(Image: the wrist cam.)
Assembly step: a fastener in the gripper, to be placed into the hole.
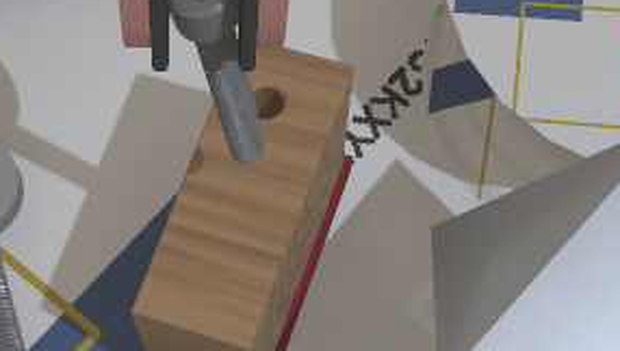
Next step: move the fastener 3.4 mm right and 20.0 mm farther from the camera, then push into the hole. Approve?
Not yet. Swing the fastener's upper end 6.7° right, pivoting on its tip. Then make that move, and push it straight in.
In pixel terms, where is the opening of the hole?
(265,100)
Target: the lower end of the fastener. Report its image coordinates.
(248,149)
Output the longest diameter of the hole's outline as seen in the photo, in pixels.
36 px
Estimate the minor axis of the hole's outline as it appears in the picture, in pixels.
32 px
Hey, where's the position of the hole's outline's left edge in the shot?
(247,101)
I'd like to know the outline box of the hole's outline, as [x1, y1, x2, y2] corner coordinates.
[247, 84, 283, 116]
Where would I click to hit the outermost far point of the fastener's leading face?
(247,133)
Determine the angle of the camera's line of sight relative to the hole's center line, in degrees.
33.7°
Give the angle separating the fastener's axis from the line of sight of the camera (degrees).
30.2°
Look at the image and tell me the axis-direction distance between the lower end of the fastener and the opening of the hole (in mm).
16.7 mm
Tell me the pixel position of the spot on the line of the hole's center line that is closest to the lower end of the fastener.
(264,42)
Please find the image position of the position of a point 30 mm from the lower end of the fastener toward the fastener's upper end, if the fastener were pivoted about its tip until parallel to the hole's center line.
(241,29)
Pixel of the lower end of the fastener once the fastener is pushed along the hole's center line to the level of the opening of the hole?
(251,198)
